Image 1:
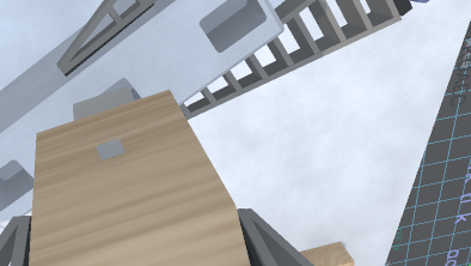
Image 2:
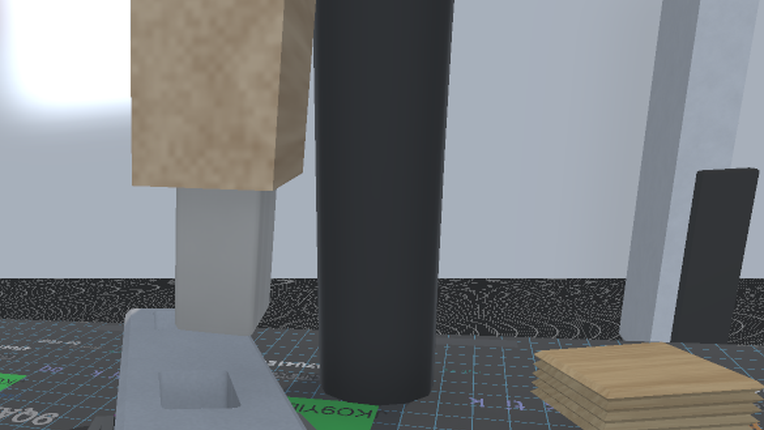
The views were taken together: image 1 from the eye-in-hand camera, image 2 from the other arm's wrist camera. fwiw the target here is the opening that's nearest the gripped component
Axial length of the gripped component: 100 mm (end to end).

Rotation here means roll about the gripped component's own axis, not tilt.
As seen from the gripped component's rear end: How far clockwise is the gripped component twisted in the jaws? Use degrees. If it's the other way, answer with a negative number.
-17
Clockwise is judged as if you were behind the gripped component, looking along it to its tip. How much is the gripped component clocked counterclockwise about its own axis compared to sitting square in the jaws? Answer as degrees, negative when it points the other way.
17
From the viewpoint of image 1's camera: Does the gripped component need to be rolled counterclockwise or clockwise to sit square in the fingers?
clockwise
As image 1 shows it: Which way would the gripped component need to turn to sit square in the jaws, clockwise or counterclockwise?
clockwise
